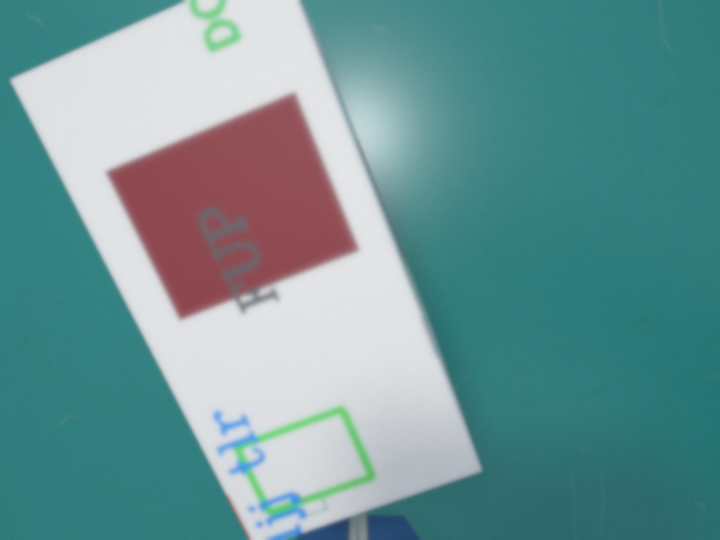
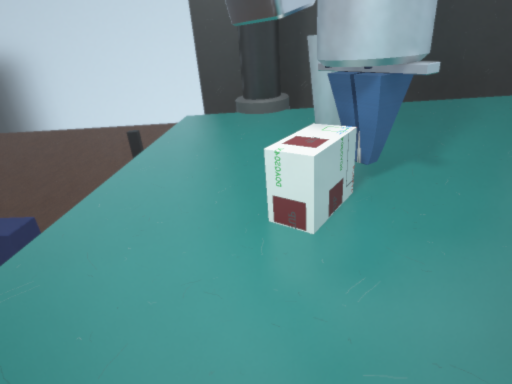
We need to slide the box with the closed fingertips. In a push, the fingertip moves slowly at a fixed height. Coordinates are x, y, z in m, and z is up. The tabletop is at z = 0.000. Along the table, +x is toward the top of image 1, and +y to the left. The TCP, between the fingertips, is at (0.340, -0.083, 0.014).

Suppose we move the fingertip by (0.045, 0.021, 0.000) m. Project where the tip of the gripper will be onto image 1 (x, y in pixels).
(240, 318)

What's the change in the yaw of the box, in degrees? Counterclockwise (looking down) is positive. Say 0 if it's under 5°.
-24

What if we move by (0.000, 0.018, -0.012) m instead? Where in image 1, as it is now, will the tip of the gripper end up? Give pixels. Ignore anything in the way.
(275, 496)

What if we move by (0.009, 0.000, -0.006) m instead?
(358, 474)
